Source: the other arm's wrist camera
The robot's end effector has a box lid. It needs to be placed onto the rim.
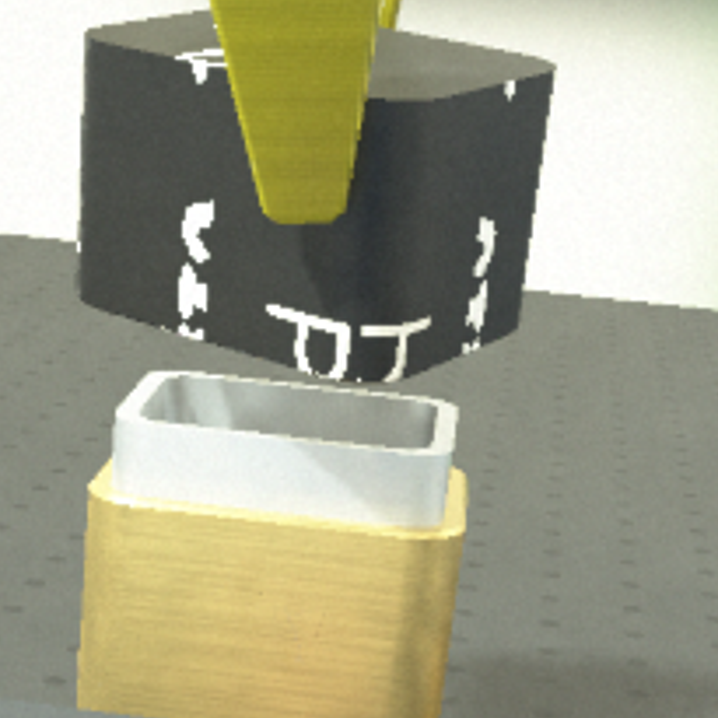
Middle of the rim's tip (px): (292,410)
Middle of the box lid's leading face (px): (297,309)
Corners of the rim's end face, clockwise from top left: (153,368), (458,401), (452,458), (108,420)
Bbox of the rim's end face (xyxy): [108, 368, 458, 458]
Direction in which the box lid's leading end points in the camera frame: [-0.06, 0.88, 0.48]
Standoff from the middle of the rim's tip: 14 mm
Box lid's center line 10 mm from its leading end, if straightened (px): (304,229)
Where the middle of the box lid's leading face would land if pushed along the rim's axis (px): (286,415)
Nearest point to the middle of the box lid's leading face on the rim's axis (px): (302,304)

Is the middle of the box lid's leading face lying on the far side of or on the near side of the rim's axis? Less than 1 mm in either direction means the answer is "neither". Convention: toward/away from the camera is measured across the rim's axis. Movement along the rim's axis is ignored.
Near side

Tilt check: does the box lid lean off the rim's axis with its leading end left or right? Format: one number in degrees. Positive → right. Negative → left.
0

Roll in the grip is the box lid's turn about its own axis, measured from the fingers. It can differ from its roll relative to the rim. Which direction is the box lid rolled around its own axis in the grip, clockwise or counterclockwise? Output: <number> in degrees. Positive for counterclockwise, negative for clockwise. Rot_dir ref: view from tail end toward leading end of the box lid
-29

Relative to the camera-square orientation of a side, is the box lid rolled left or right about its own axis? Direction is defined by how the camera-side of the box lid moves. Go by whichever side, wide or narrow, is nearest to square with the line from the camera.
Left

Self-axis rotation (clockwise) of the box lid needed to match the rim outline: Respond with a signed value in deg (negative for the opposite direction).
-29

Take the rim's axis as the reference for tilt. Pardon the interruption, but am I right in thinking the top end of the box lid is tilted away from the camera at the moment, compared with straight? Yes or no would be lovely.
No

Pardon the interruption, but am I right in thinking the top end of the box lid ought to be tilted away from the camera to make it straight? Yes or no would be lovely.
Yes
